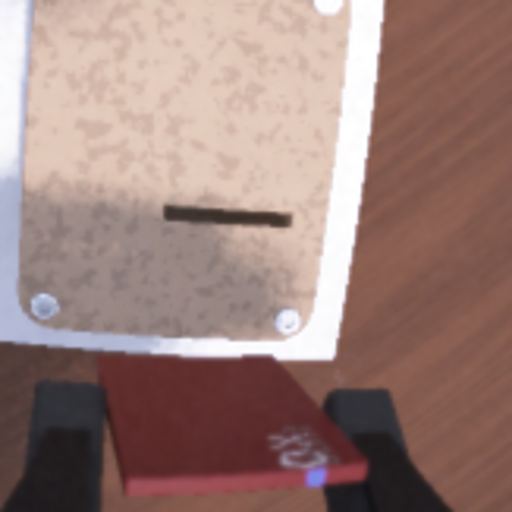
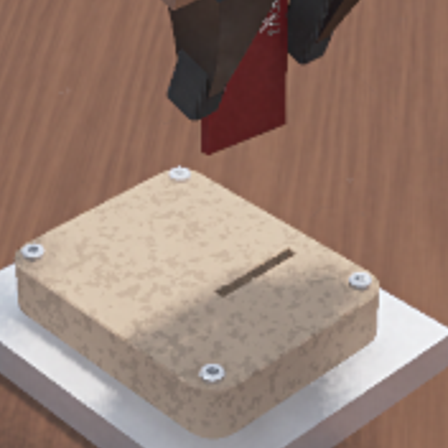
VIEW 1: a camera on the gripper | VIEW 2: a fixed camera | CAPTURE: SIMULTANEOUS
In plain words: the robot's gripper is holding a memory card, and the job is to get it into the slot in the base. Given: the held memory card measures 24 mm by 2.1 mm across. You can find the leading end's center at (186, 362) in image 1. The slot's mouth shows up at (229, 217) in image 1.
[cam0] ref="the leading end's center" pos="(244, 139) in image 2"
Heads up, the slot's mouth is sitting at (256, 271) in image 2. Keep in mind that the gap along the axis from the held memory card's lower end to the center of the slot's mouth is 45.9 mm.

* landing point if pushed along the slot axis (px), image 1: (167, 249)
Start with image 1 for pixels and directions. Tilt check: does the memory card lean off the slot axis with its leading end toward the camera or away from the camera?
away
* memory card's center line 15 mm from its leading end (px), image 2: (244, 74)
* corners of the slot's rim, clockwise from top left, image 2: (214, 291), (288, 247), (296, 252), (223, 296)
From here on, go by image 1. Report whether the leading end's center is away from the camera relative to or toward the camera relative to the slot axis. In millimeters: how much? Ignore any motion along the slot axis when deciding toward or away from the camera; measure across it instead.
away, 2.5 mm
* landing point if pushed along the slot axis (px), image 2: (243, 304)
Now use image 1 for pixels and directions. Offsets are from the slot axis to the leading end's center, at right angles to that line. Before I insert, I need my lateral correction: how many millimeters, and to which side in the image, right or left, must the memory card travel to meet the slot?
13.0 mm, right
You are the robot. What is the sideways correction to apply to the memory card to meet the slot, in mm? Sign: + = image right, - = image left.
+13.0 mm
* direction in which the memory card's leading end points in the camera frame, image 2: [0.00, 0.90, 0.43]
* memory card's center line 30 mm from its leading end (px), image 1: (246, 472)
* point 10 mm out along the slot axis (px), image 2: (256, 237)
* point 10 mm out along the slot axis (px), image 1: (236, 234)
